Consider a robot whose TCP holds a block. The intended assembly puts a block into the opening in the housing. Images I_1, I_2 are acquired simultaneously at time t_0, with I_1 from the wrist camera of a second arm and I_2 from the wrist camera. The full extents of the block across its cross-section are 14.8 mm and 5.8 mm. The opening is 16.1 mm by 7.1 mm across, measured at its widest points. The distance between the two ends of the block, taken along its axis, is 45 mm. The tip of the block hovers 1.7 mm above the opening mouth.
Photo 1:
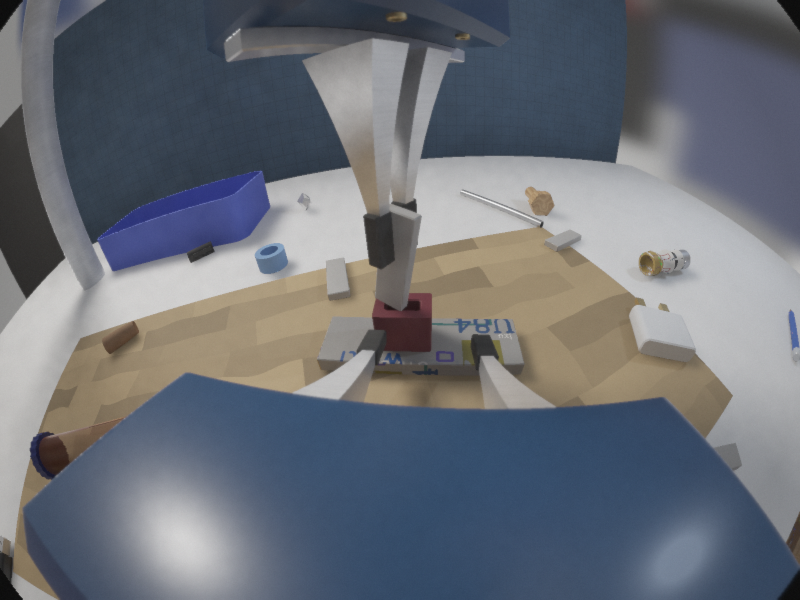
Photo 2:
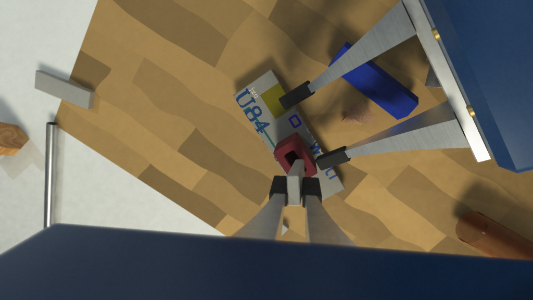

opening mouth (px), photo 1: [402, 304]
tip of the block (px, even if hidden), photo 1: [390, 301]
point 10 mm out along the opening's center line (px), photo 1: [401, 287]
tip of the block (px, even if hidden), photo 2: [300, 170]
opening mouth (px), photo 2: [295, 162]
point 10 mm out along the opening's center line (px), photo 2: [294, 168]
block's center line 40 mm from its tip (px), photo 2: [294, 187]
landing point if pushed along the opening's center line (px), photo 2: [300, 169]
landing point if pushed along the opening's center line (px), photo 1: [391, 304]

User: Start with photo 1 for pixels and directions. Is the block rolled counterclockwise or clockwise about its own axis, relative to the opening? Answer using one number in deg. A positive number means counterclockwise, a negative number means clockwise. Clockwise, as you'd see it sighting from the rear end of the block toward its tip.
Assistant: -29

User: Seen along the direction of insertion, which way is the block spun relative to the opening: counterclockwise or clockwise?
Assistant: It's spun clockwise.

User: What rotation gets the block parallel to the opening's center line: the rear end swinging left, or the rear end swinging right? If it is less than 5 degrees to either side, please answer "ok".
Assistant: left

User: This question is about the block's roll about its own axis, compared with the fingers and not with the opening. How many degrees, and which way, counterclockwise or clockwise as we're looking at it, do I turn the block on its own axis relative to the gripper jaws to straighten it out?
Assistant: 5 degrees clockwise

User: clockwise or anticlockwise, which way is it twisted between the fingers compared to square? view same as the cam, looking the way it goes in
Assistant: anticlockwise

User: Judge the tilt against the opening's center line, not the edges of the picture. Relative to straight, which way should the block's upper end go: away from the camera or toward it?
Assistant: Its upper end should go away from the camera.

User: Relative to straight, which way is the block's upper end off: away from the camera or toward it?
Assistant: Its upper end is off toward the camera.

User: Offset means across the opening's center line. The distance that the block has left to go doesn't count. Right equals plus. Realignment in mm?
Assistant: 5.5 mm
